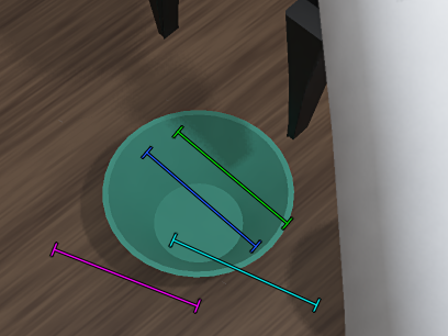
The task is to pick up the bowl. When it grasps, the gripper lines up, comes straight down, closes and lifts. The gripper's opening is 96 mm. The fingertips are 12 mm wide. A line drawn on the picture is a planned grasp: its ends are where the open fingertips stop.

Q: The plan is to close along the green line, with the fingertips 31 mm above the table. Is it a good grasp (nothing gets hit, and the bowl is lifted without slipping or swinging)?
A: No.
